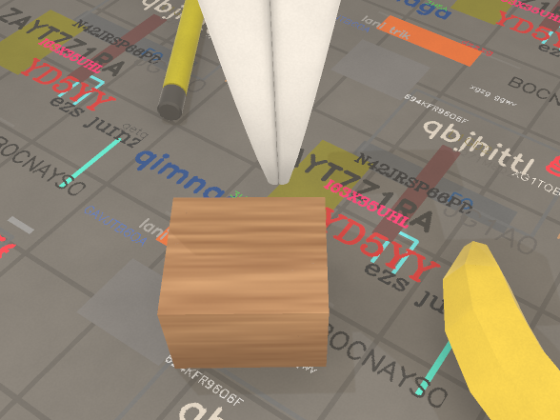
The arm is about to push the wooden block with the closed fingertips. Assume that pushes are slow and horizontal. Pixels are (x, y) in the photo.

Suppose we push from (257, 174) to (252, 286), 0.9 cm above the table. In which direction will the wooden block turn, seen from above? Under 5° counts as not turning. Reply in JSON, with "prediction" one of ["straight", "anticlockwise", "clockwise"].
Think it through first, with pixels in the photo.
In the photo, it goes mostly down.
The center of mass is at (250, 282). Projected to the push's height, it's at (251, 297).
The push's line passes through the center of mass.
Pushing down, through the center of mass, slides it with almost no turn.
Answer: {"prediction": "straight"}
